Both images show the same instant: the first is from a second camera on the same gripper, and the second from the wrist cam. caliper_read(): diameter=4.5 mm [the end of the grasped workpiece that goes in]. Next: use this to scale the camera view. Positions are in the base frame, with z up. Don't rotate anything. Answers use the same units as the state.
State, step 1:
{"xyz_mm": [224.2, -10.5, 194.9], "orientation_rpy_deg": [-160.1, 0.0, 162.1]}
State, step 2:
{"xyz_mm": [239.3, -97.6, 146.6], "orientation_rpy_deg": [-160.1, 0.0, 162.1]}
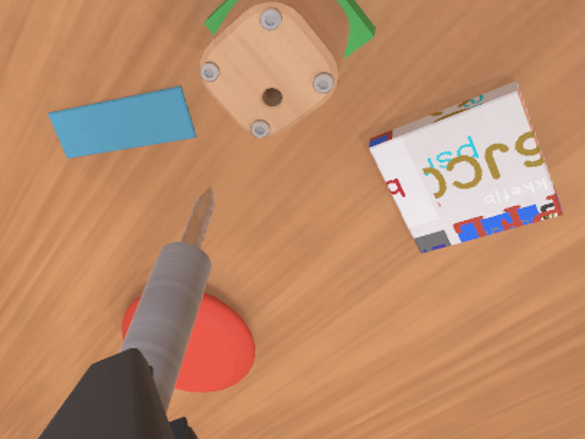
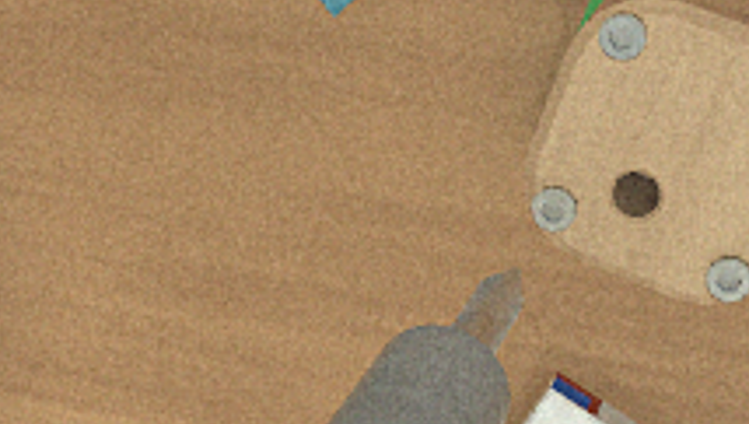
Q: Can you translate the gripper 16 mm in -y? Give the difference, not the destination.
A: [0.0, -16.0, 0.0]
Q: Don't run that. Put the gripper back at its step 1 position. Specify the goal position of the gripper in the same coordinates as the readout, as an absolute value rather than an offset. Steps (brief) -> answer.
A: Now at [239.3, -97.6, 146.6]
Move by [-15.1, 87.1, 48.3]
x: 239.3 - 15.1 = 224.2
y: -97.6 + 87.1 = -10.5
z: 146.6 + 48.3 = 194.9
Answer: [224.2, -10.5, 194.9]
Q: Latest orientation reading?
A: [-160.1, 0.0, 162.1]
